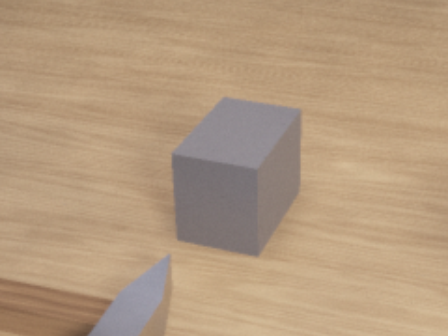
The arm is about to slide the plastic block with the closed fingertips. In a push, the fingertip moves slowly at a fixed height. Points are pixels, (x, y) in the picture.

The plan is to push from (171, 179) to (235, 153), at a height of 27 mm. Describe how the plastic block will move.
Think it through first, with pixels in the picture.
In the picture, it goes mostly right.
The center of mass is at (240, 173).
The push's line passes above the center of mass.
Pushing right, above the center of mass, turns it clockwise.
Answer: It slides, and turns clockwise by about 20° (seen from above).
